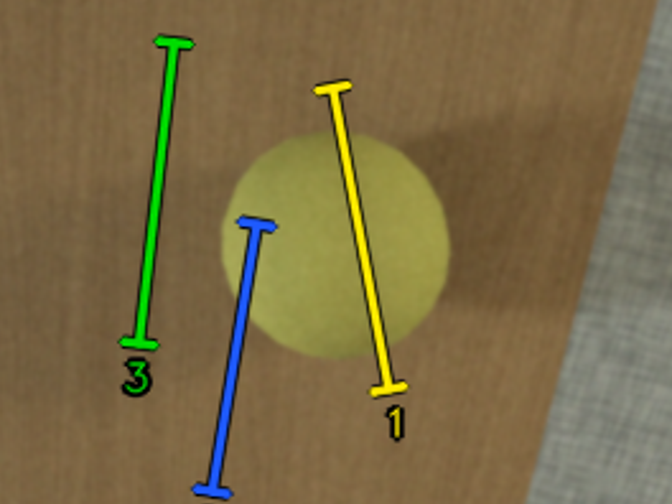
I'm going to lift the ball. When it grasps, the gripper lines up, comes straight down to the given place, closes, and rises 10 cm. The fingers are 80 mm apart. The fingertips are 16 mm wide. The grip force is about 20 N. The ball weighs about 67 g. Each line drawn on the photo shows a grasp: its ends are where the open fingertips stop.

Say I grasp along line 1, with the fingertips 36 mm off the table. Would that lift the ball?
Yes
